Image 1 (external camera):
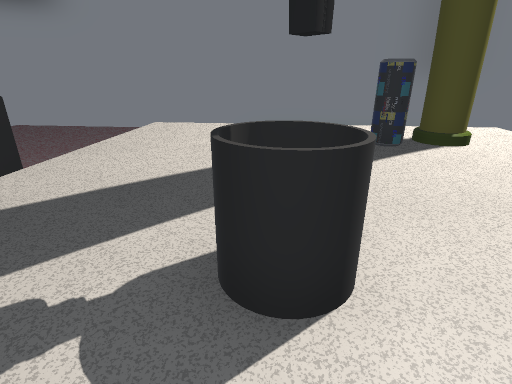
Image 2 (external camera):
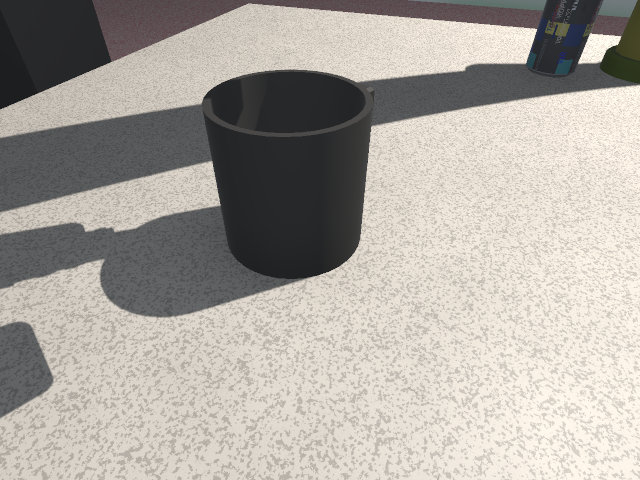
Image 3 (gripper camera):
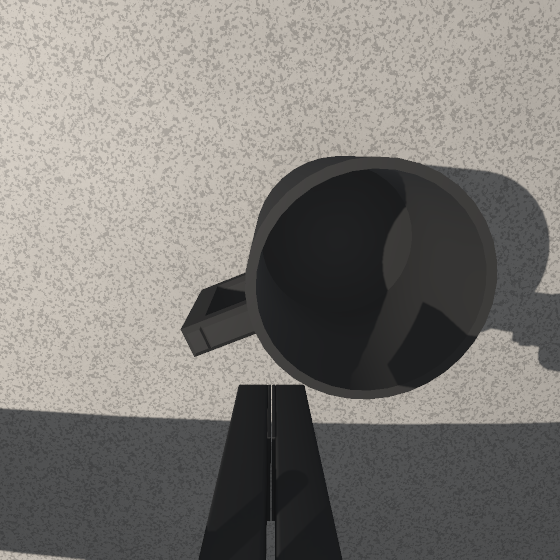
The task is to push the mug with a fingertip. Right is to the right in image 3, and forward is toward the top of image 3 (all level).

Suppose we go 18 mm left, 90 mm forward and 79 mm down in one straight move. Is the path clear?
Yes.
